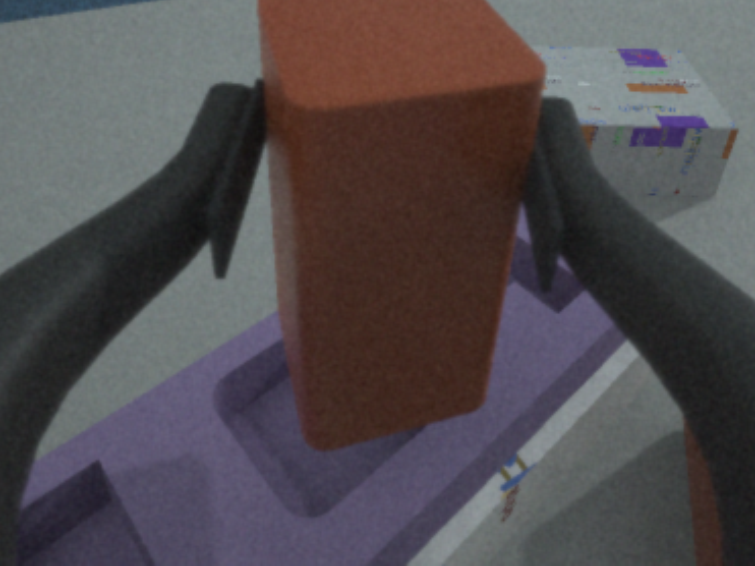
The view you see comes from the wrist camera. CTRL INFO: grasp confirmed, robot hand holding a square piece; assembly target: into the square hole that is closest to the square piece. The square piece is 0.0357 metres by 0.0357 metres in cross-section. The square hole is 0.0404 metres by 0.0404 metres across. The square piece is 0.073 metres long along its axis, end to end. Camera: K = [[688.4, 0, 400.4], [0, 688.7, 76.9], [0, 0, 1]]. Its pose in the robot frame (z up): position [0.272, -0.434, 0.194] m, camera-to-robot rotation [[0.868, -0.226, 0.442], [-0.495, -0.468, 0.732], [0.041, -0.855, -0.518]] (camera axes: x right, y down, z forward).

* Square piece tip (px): [377, 349]
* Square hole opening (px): [324, 399]
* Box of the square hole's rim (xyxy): [200, 300, 447, 533]
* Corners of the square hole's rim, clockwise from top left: [200, 391], [338, 300], [447, 407], [303, 533]
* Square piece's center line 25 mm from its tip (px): [381, 260]
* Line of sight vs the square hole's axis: 34°
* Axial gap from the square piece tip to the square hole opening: 27.2 mm
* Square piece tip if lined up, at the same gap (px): [321, 320]
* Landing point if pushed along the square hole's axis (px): [374, 428]

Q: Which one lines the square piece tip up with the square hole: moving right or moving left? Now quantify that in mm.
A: 11.4 mm left

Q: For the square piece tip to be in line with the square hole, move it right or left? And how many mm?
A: 11.4 mm left

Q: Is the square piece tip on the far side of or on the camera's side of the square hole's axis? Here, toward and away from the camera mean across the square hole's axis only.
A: Camera's side

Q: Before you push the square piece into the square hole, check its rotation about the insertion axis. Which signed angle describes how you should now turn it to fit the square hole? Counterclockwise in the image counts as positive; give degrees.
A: +25°

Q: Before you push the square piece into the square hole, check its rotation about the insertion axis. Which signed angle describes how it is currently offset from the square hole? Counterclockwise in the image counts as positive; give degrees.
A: -25°

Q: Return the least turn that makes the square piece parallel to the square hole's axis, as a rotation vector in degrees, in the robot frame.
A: [0, 0, 0]

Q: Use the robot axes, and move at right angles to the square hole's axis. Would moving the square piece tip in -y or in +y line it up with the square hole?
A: +y

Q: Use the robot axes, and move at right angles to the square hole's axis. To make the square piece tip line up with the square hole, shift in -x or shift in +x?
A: -x

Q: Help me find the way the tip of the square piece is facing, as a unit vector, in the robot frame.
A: [0.00, 0.01, -1.00]

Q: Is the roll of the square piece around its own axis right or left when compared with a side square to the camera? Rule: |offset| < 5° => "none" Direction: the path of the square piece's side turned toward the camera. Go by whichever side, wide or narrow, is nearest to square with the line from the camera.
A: Right

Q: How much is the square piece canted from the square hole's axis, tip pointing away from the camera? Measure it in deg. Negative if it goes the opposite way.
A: 0

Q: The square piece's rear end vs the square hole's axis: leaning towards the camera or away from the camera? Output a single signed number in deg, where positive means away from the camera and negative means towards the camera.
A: 0

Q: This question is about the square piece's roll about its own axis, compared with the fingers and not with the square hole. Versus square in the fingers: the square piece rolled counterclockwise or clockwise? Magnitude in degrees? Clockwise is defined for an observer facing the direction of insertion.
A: 18° counterclockwise
